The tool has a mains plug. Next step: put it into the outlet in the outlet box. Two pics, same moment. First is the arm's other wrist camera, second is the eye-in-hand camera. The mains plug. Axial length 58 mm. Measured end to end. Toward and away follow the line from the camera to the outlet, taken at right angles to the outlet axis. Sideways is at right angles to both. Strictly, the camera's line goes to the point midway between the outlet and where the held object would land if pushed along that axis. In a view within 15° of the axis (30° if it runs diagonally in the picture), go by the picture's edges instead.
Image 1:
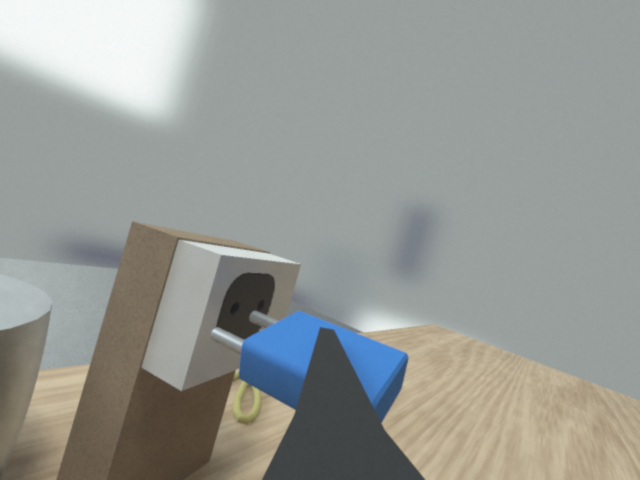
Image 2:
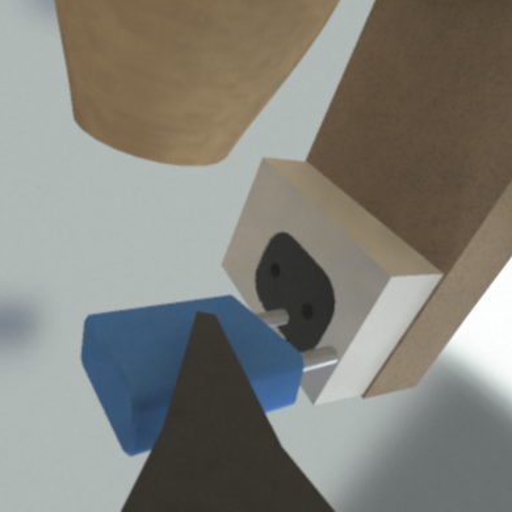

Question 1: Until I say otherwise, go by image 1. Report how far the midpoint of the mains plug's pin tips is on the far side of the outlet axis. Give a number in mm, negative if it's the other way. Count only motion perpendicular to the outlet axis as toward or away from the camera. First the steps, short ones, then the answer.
Image 1: leading end at (234,323), outlet at (248,307)
Image 2: leading end at (307,333), outlet at (290,289)
Let g be the gap along the axis, d the offset away from image 1's camera, and s the offset downward in image 1
s ≈ 7.7 mm
In image 1 it looks -2.1 mm out along the axis: 0.86 g + 0.51 d - 0.02 s = -2.1
In image 2 it looks 12.1 mm across the axis (down is positive): -0.88 d - 0.48 s = 12.1
Solving: g = 8.4 mm, d = -18.0 mm
Answer: -18.0

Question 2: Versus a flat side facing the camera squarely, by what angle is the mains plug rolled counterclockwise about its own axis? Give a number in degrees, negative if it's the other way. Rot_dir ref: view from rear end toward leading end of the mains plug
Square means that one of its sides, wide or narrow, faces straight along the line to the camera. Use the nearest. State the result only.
34

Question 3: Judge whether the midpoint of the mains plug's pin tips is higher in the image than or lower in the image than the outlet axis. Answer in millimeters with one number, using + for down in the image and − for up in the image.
7.7

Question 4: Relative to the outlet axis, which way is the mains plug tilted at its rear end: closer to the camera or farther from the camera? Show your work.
Leading end at (234,323)
50 mm back along its center line: (363,383)
If it were straight, that would be at (366,382)
The difference has a component of 2.0 px closer to the camera
At about 0.57 px/mm, that's 2.0 / 0.57 = 3.5 mm
Its rear end leans asin(3.5 / 50) = 4° that way, so its leading end points farther from the camera
Answer: Closer

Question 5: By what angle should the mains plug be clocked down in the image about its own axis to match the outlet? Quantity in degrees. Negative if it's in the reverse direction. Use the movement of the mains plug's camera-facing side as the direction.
-15

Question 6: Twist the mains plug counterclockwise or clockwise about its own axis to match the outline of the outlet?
Clockwise
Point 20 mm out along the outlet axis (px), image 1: (289,323)
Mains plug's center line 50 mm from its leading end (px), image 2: (138,370)
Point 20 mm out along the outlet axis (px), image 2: (237,293)
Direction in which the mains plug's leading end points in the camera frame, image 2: [0.86, 0.00, 0.51]
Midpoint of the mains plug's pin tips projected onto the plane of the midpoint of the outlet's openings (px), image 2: (329,331)
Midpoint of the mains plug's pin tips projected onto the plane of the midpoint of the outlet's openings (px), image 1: (216,315)

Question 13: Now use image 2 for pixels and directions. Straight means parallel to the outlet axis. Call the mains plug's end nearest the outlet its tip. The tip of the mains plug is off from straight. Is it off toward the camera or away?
away

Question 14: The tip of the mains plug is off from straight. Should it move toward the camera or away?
toward

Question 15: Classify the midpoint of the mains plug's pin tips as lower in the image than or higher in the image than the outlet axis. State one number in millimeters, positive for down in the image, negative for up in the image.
12.9

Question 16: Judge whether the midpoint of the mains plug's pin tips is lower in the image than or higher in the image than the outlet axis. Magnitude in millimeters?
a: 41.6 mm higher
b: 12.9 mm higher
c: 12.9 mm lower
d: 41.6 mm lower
c
